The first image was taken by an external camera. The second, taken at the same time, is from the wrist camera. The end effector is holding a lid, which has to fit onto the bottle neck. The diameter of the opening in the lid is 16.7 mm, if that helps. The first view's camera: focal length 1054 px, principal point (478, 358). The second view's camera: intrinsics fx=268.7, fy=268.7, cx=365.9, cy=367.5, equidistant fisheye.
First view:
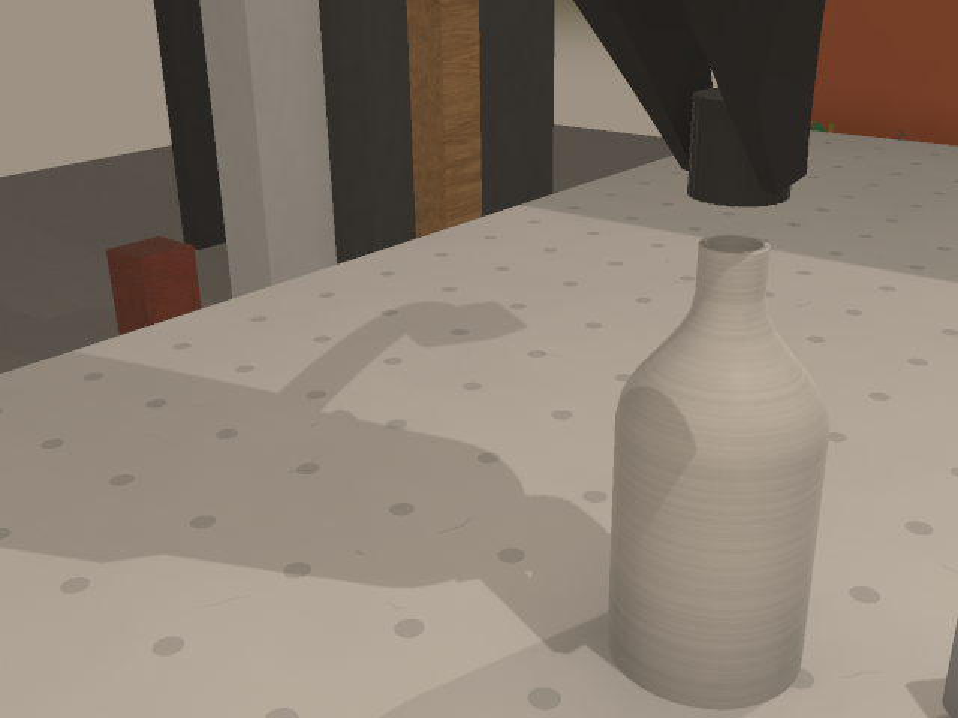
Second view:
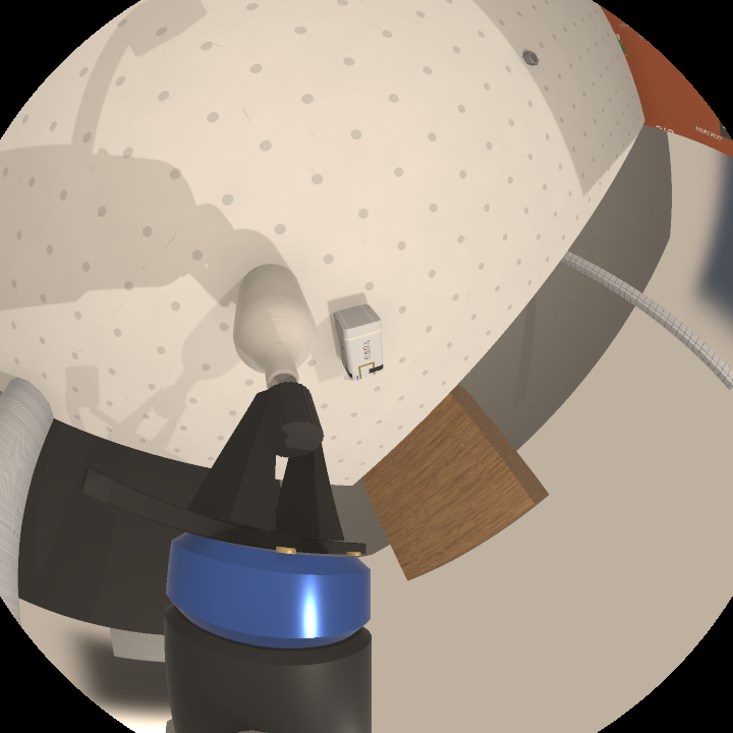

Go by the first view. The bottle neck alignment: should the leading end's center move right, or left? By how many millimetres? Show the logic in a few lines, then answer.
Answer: Leading end at (737, 195), bottle neck at (734, 243)
Gap along the axis ≈ 11.0 mm
Pushed straight on, it lands at (734, 243)
Its miss has a component of 0.0 px right
Scale that way ≈ 4.59 px/mm
Offset = 0.0 / 4.59 = 0.0 mm
=> 0.0 mm
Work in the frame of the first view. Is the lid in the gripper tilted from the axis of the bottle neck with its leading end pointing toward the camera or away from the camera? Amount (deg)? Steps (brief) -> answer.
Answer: Leading end at (737, 195)
10 mm back along its center line: (741, 149)
If it were straight, that would be at (741, 149)
The difference has a component of 0.0 px toward the camera
At about 0.89 px/mm, that's 0.0 / 0.89 = 0.0 mm
Its tail end leans asin(0.0 / 10) = 0° that way
=> 0 deg
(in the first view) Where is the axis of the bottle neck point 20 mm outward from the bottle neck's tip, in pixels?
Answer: (741, 154)
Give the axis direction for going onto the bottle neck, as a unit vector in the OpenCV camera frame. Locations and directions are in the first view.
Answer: [0.02, 0.93, 0.38]
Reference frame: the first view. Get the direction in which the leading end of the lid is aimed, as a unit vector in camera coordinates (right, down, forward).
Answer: [0.02, 0.93, 0.38]
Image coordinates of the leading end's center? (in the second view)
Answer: (286, 401)
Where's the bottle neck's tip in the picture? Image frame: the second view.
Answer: (283, 384)
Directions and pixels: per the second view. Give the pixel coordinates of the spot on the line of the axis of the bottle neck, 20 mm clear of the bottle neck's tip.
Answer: (290, 416)
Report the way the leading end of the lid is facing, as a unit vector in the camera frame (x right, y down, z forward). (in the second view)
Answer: [-0.35, -0.60, 0.71]
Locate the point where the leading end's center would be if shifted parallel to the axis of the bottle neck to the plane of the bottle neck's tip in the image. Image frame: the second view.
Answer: (283, 384)
